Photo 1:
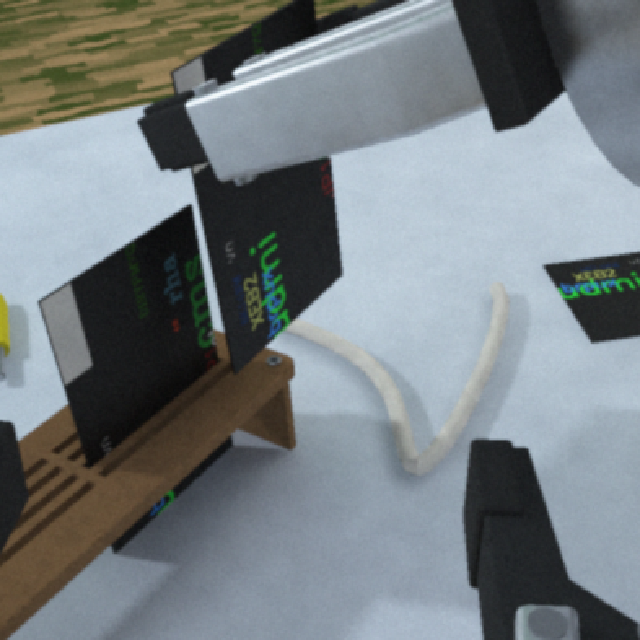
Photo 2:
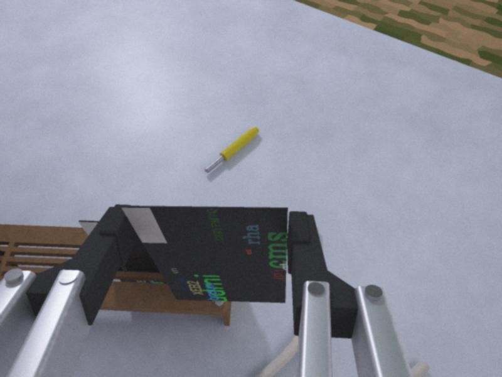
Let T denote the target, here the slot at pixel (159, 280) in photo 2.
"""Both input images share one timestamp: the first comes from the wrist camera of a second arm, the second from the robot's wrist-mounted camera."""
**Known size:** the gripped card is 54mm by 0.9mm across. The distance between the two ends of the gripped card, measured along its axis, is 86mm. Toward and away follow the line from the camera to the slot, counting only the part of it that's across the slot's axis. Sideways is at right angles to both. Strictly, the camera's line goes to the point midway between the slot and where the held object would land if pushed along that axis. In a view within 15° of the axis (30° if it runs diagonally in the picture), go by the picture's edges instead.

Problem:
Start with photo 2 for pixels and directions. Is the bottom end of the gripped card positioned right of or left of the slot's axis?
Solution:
right

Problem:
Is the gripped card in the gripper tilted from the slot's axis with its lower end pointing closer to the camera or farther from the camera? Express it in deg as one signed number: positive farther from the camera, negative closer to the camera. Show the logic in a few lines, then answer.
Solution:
If it were straight, the gripped card would be seen about 20° from end-on
It's seen about 21° from end-on
Its rear end leans 21 - 20 = 1° farther from the camera, so its lower end points closer to the camera
Answer: -1

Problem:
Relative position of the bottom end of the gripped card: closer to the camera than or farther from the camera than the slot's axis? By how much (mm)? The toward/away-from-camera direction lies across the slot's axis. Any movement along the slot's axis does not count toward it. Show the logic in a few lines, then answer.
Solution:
Photo 2: lower end at [230, 300], slot at [159, 280]
Photo 1: lower end at [291, 322], slot at [172, 415]
Let g be the gap along the axis, d the offset away from photo 2's camera, and s the offset to the right in photo 2
s ≈ 30.7 mm
In photo 2 it looks -25.4 mm out along the axis: 0.43 g + 0.89 d - 0.14 s = -25.4
In photo 1 it looks 19.3 mm out along the axis: 0.79 g + 0.24 d + 0.57 s = 19.3
Solving: g = 11.1 mm, d = -29.1 mm
Answer: closer, 29.1 mm

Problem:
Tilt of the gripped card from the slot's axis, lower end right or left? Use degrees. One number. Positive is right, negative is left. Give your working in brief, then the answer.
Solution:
Lower end at [230, 300]
50 mm back along its center line: [217, 256]
If it were straight, that would be at [223, 256]
The difference has a component of 5.6 px left
At about 2.56 px/mm, that's 5.6 / 2.56 = 2.2 mm
Its rear end leans asin(2.2 / 50) = 3° that way, so its lower end points right
Answer: 3
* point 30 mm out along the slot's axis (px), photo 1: [153, 326]
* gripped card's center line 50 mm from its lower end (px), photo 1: [267, 167]
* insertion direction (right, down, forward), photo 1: [0.06, 0.79, 0.61]
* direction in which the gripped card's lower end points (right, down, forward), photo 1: [0.09, 0.76, 0.64]
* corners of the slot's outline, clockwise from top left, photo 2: [108, 275], [211, 280], [210, 285], [107, 280]
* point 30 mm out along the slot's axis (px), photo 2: [146, 256]
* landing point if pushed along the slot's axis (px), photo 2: [231, 308]
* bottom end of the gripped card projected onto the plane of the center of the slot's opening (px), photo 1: [294, 354]

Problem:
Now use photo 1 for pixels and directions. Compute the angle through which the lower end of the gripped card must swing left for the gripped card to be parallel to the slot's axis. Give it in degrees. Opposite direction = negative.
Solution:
2
